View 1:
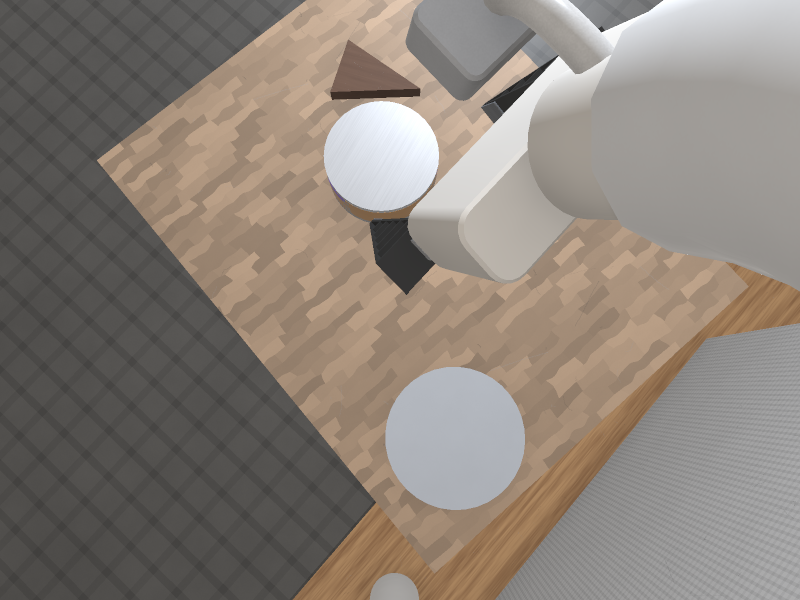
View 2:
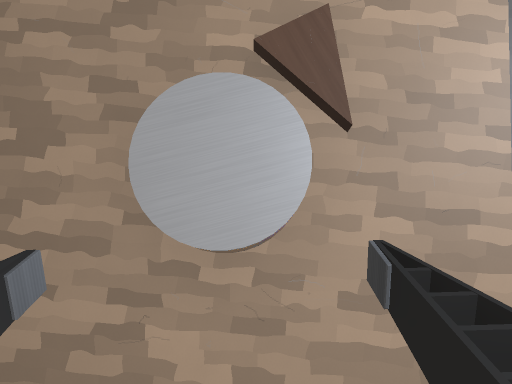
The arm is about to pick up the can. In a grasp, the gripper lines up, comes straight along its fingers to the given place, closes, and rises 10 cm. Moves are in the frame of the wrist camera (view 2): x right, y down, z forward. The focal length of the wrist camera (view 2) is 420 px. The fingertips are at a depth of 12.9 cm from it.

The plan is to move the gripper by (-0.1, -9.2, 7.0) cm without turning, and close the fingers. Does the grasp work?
No
